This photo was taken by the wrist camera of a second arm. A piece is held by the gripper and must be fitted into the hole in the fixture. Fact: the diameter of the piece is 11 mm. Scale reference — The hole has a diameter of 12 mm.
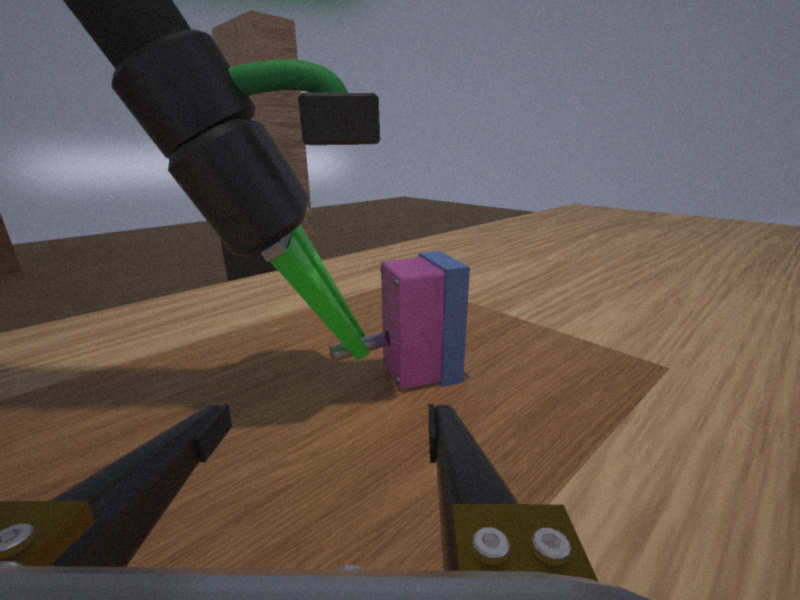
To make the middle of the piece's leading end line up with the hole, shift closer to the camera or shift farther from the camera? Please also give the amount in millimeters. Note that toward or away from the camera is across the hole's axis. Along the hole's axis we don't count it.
Hard to tell from this view: somewhere between 10 mm closer and 2 mm farther. A closer look or another angle would help.

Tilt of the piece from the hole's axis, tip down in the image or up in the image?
Up

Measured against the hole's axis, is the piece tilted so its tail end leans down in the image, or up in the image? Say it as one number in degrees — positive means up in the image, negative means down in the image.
-6

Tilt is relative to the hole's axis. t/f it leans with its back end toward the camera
true

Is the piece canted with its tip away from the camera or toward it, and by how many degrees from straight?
Tip away from the camera, 7°
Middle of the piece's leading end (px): [382, 339]
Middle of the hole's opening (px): [387, 338]
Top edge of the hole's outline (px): [386, 330]
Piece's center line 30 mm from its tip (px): [344, 350]
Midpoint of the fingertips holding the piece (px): [362, 348]
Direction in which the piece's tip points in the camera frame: [0.86, -0.23, 0.45]
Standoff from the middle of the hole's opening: 3 mm
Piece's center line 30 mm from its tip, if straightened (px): [342, 346]
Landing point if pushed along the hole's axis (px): [387, 338]
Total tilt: 10 deg
